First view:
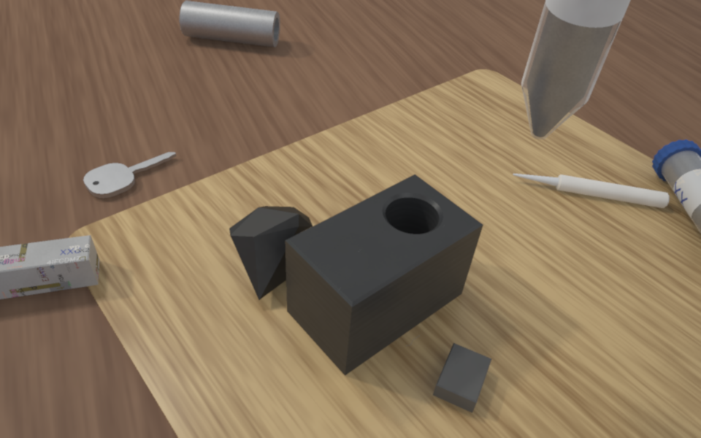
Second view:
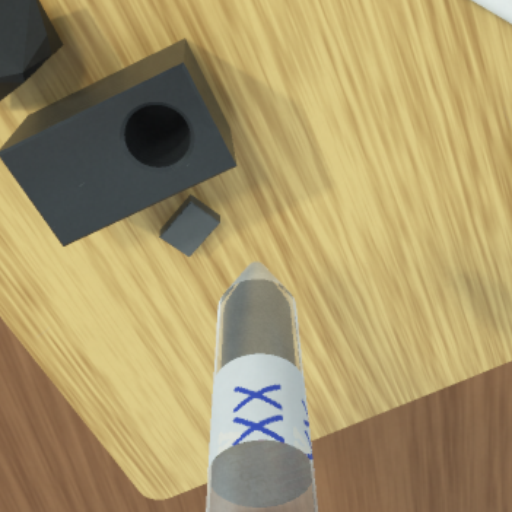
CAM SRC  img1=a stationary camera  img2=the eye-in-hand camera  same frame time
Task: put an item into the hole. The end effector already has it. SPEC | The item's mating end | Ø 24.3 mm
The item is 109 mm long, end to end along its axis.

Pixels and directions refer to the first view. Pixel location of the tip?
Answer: [538, 134]

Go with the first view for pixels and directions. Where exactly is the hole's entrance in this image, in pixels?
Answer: [412, 212]

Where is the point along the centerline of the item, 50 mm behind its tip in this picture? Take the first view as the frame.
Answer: [580, 17]

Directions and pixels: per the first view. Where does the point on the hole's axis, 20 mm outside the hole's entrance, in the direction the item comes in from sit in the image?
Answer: [418, 180]

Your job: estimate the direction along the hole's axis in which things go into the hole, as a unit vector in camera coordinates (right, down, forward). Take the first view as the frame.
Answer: [-0.06, 0.72, 0.69]

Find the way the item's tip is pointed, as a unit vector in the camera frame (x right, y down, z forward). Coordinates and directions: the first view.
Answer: [-0.02, 0.64, 0.77]

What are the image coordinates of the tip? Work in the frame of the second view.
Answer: [256, 269]

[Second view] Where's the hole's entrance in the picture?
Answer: [157, 138]

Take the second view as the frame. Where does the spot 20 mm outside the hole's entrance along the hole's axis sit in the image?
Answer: [154, 155]

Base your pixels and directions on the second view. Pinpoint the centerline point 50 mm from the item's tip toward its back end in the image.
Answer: [258, 377]

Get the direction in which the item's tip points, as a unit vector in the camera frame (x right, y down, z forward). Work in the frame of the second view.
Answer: [-0.03, -0.53, 0.85]

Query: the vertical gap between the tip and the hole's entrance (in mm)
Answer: 60.5 mm

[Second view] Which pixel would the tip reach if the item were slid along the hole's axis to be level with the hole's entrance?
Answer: [243, 197]

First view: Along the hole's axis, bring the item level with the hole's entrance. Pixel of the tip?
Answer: [501, 242]

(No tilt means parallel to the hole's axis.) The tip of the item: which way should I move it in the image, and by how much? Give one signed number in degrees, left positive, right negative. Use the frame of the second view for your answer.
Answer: 4°

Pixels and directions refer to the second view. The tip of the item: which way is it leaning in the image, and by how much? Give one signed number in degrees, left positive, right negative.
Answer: -4°

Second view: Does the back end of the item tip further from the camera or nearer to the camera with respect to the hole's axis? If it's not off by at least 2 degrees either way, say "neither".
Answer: further

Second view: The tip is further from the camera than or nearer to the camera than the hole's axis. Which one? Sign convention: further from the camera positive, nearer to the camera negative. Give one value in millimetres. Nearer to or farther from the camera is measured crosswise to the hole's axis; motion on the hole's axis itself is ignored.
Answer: 26.8

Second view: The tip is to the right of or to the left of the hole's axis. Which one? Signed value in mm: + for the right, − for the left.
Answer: 34.4

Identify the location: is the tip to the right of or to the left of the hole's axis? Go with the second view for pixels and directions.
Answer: right

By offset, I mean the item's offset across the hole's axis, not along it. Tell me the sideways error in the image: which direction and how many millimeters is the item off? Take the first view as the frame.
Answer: Right, 43.4 mm

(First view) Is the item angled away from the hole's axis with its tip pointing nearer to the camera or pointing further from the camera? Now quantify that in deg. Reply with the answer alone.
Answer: further, 7 degrees

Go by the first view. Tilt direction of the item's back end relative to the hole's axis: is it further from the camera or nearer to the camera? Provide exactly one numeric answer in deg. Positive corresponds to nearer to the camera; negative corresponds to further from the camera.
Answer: 7
